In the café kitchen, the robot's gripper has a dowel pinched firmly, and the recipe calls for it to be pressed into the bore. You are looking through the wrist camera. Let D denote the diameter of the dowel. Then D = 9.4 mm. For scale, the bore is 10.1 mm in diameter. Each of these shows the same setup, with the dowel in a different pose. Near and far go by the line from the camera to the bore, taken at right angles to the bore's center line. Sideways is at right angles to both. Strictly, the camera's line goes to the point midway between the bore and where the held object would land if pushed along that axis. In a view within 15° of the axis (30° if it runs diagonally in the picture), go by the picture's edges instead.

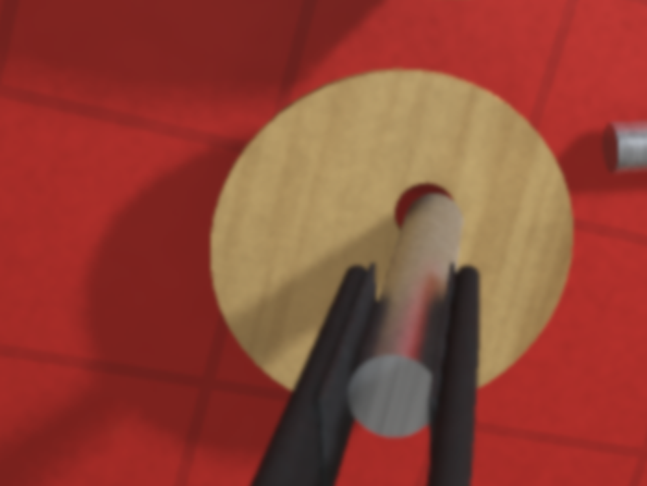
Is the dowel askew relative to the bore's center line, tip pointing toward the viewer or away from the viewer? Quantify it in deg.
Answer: 5° away
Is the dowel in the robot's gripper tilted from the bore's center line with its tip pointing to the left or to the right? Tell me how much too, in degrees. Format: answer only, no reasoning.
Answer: 11° right
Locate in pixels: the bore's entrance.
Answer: (425, 212)
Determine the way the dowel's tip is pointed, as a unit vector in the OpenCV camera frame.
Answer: [0.00, -0.21, 0.98]

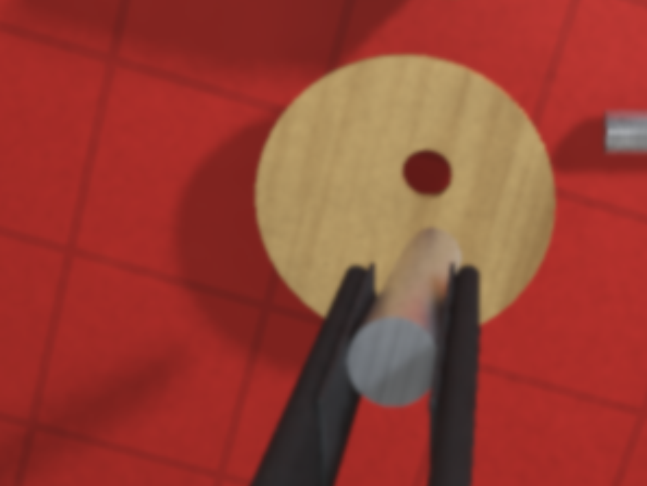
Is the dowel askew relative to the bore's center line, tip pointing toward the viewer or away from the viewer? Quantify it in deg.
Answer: 10° away
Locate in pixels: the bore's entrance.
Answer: (426, 174)
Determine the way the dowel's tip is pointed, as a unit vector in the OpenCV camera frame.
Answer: [-0.01, -0.04, 1.00]

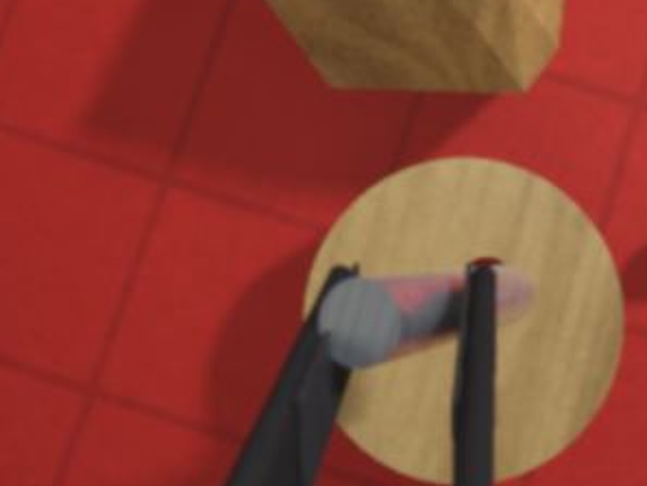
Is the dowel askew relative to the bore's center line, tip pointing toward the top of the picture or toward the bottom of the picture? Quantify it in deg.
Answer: 1° down
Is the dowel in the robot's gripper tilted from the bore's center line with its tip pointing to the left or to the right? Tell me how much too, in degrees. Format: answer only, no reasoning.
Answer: 16° right
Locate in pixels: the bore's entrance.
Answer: (486, 284)
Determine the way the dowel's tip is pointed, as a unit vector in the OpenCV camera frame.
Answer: [0.28, 0.14, 0.95]

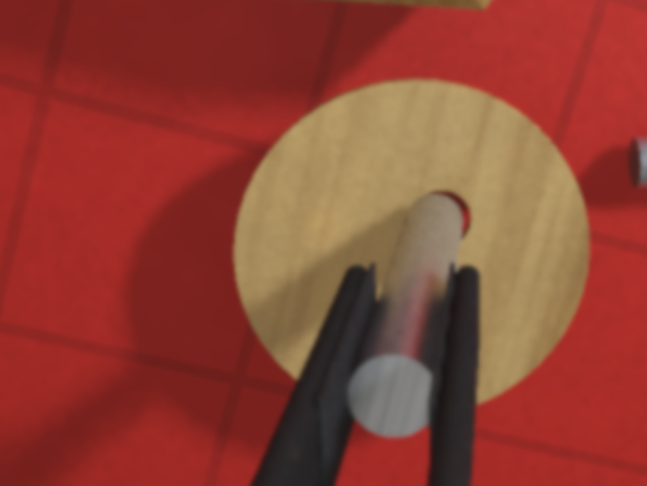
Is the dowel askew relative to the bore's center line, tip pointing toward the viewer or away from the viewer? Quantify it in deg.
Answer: 0°
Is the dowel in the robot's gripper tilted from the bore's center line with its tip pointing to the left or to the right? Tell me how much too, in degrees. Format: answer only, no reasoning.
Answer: 6° right
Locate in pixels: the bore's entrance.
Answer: (441, 219)
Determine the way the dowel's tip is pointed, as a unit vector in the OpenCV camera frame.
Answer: [0.00, -0.21, 0.98]

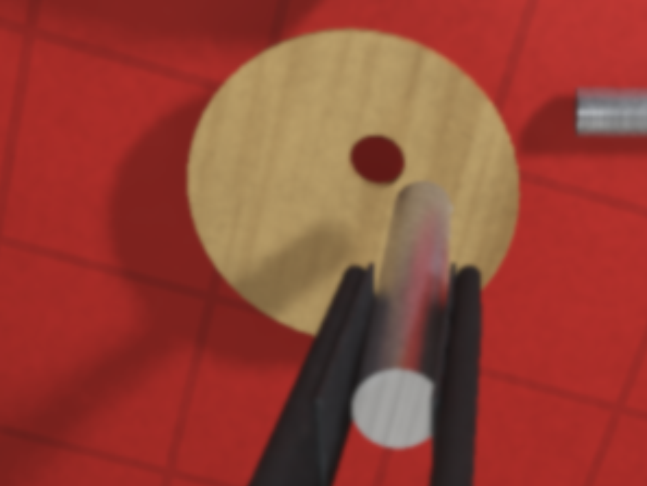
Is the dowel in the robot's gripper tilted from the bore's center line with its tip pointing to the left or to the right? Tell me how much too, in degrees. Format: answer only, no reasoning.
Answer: 2° left
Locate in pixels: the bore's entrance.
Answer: (376, 161)
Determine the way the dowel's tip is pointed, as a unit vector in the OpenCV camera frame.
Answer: [-0.04, -0.28, 0.96]

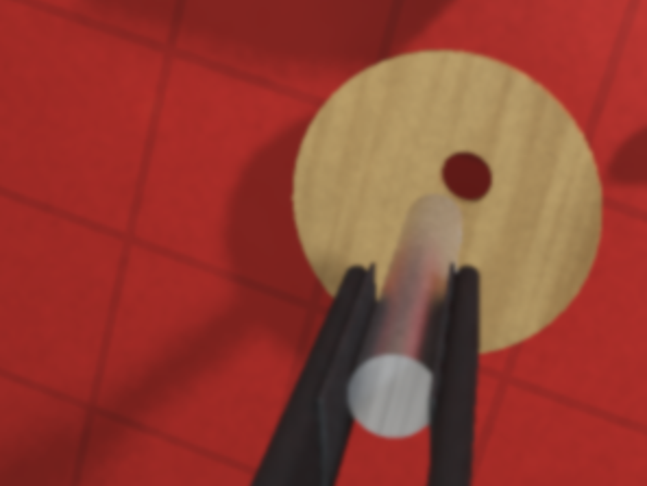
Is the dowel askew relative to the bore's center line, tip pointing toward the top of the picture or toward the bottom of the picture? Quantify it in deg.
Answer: 1° up
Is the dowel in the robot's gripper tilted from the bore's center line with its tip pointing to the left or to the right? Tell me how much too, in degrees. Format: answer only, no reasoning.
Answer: 9° left
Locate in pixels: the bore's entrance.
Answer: (465, 177)
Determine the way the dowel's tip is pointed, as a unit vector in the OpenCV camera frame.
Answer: [0.00, -0.21, 0.98]

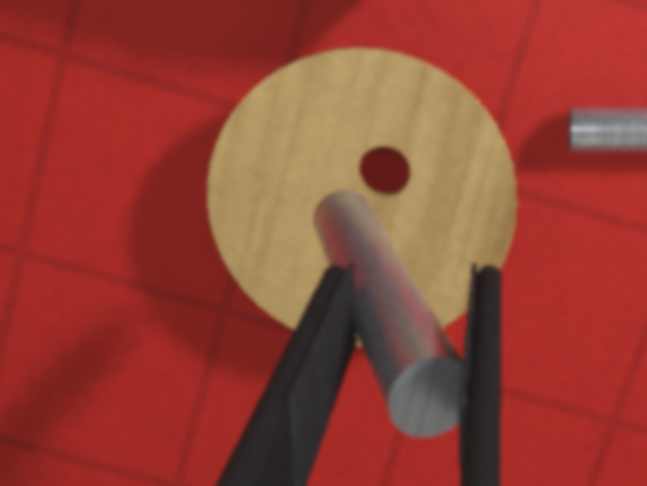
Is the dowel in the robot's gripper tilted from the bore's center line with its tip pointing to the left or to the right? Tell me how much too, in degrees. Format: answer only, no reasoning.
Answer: 19° left
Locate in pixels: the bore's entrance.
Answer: (384, 171)
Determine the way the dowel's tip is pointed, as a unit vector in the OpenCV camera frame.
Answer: [-0.34, -0.24, 0.91]
